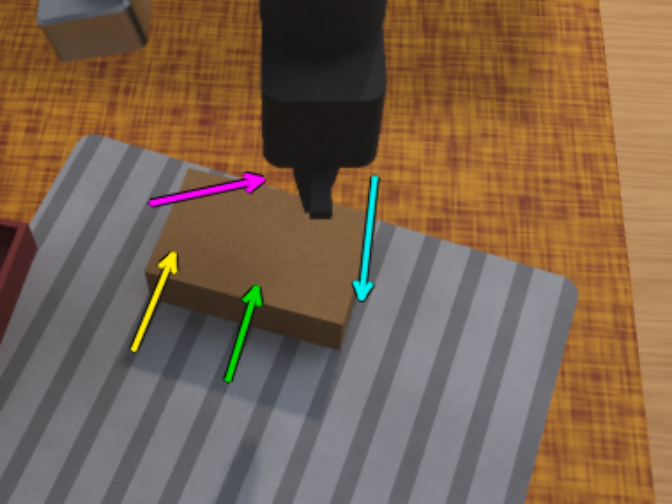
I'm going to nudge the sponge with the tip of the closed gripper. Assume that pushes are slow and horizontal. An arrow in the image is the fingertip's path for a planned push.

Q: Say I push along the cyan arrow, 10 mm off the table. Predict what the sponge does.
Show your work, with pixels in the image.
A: The push goes from (374, 178) to (361, 297).
In the image, it goes mostly down.
The center of mass is at (262, 257).
The push's line passes right of the center of mass.
Pushing down, right of the center of mass, turns it clockwise.
Answer: It slides, and turns clockwise by about 35° (seen from above).
